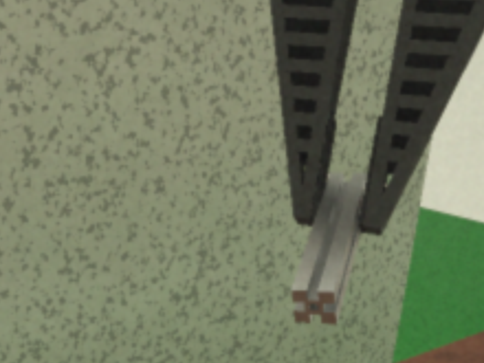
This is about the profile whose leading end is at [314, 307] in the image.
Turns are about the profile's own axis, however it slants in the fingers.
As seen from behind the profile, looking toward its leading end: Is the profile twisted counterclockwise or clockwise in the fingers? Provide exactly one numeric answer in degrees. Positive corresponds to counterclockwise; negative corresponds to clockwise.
-9
